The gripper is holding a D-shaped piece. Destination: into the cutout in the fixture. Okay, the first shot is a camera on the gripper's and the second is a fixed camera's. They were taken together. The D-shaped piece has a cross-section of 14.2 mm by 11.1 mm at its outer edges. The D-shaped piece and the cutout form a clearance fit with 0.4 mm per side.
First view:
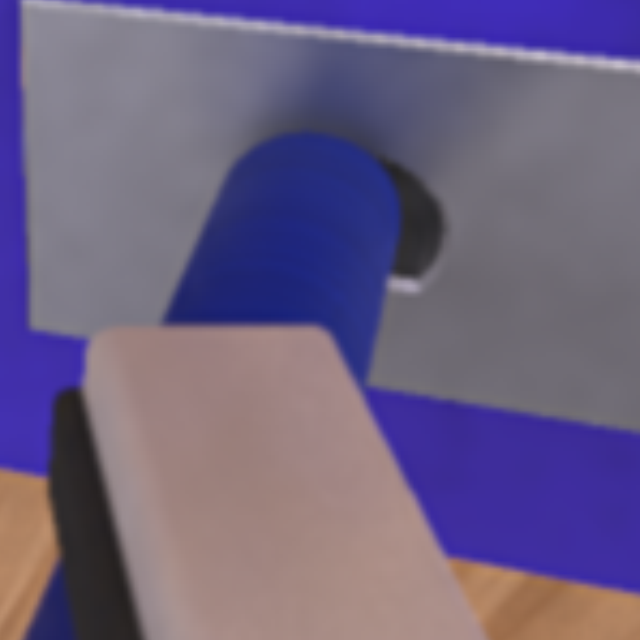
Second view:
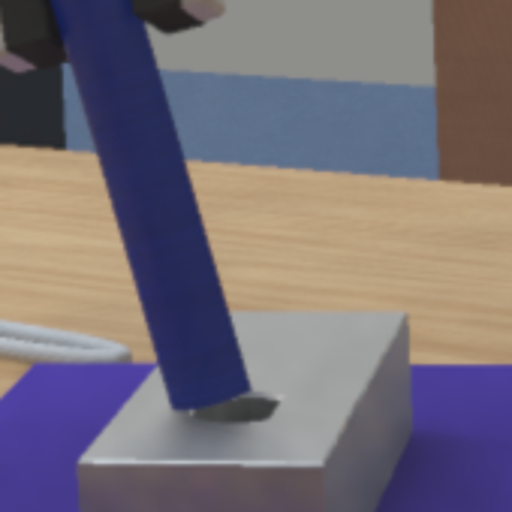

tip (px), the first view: (306, 216)
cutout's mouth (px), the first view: (344, 232)
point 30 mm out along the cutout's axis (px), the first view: (279, 493)
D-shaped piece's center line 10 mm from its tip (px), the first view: (289, 268)
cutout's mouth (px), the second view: (243, 407)
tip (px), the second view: (217, 393)
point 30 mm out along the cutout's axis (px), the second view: (234, 207)
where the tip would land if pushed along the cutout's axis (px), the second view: (217, 412)
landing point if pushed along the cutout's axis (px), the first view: (312, 195)
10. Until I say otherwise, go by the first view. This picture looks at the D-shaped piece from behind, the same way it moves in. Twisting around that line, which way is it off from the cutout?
Counterclockwise.
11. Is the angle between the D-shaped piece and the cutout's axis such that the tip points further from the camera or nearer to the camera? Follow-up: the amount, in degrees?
14.2 degrees further
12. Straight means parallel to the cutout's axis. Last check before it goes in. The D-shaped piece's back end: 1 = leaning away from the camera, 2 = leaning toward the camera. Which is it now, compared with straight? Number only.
2
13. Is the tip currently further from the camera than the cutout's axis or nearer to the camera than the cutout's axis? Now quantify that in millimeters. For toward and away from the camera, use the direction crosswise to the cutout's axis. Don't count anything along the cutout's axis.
2.9 mm nearer
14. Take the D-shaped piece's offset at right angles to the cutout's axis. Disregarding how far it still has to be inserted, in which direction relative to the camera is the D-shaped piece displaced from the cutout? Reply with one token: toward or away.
toward
